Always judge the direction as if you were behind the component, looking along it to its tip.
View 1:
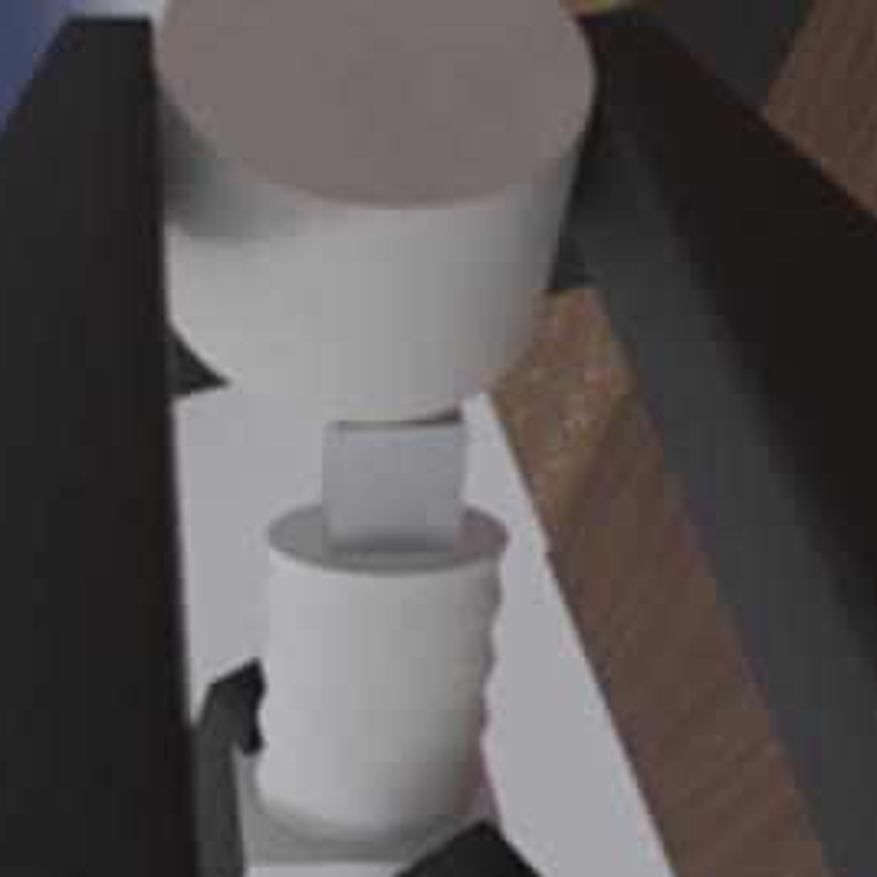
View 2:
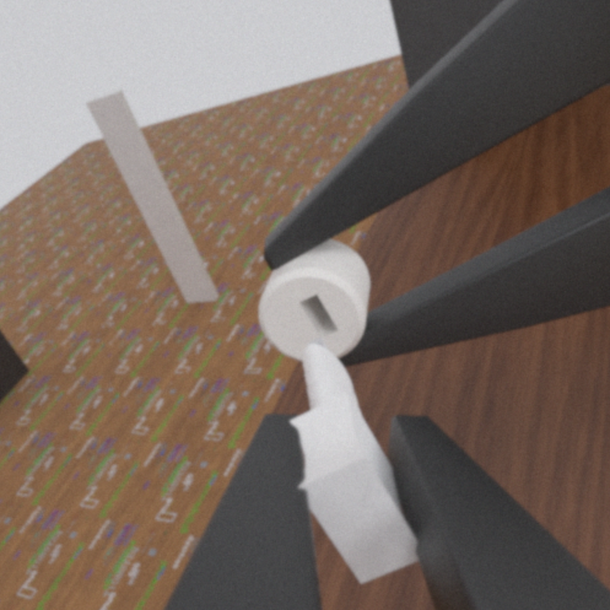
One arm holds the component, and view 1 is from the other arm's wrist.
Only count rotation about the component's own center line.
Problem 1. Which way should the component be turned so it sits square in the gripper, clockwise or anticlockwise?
clockwise
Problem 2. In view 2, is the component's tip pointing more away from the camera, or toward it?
away
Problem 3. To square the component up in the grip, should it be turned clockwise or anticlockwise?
clockwise
